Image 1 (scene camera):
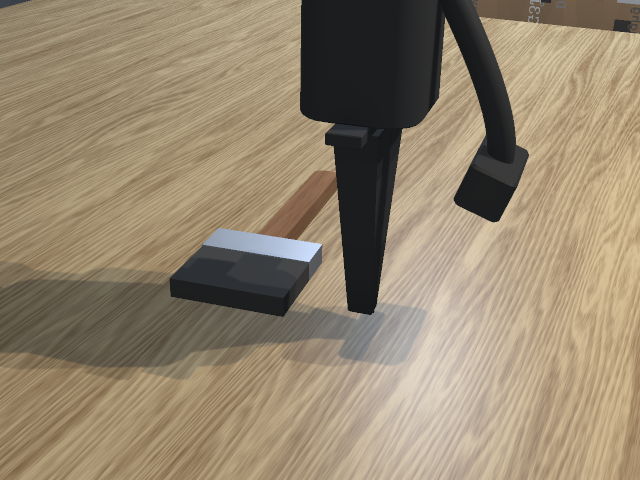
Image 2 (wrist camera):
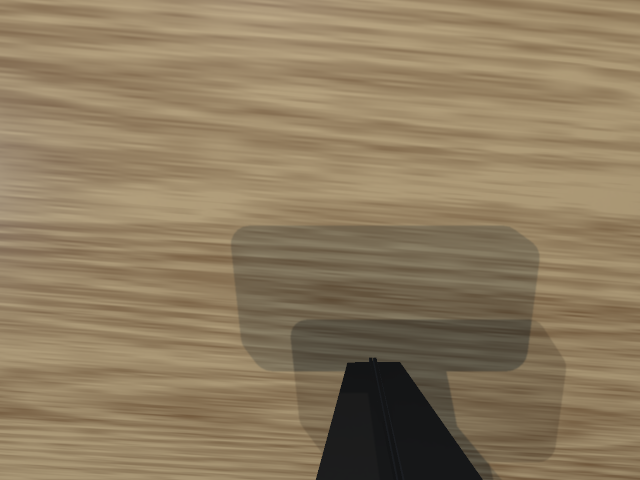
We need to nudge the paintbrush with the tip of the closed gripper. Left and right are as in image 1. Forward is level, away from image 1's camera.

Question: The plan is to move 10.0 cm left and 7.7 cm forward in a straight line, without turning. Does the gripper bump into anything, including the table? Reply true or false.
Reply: true
